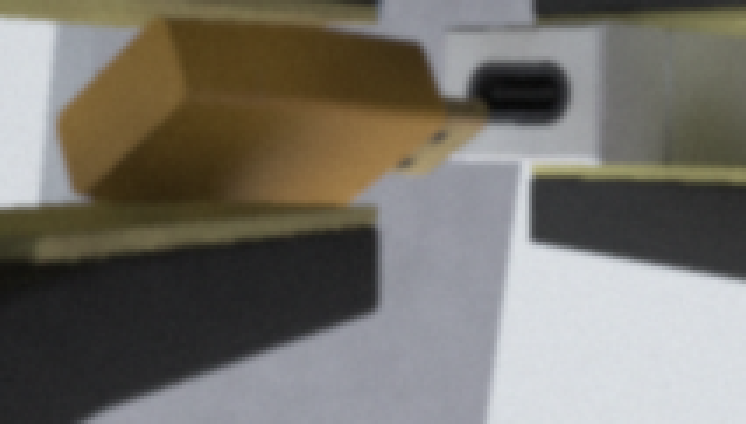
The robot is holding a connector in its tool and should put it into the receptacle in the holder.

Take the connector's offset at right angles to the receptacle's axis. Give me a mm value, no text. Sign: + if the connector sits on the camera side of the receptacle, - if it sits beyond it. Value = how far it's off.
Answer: 2.4

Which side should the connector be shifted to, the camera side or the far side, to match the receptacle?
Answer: The far side, 2.4 mm.

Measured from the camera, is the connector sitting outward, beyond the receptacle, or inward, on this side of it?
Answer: Inward

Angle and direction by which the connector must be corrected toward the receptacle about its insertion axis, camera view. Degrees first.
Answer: 31° clockwise

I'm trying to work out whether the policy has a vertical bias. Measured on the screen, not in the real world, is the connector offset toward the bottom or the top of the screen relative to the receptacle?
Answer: Bottom

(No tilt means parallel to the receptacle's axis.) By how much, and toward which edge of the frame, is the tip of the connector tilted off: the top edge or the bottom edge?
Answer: 3° toward the bottom edge

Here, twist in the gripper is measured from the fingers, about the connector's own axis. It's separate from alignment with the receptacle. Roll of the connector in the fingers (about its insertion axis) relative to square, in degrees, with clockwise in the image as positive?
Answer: -31°

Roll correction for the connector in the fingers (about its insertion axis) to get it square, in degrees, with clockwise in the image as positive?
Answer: 31°
